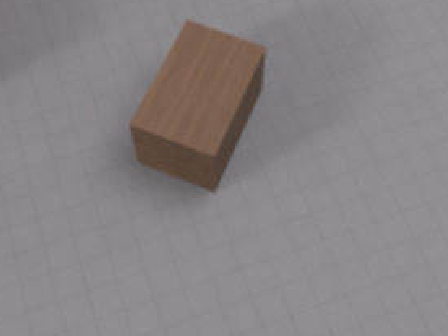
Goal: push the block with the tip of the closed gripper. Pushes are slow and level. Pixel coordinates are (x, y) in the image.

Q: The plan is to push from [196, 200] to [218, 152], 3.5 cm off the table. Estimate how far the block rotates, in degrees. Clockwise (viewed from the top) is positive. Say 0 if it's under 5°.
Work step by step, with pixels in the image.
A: In the image, it goes mostly up.
The center of mass is at [200, 105]. Projected to the push's height, it's at [200, 90].
The push's line passes right of the center of mass.
Pushing up, right of the center of mass, turns it counterclockwise.
Answer: -6
